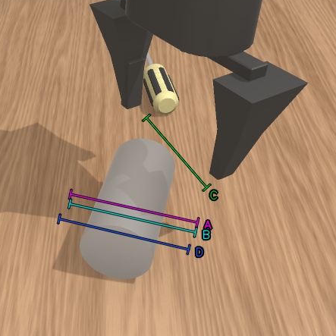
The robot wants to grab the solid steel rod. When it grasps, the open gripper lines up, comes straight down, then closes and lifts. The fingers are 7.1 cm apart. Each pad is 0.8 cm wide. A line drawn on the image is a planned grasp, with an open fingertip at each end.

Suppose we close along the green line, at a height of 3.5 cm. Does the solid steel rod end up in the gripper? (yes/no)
no
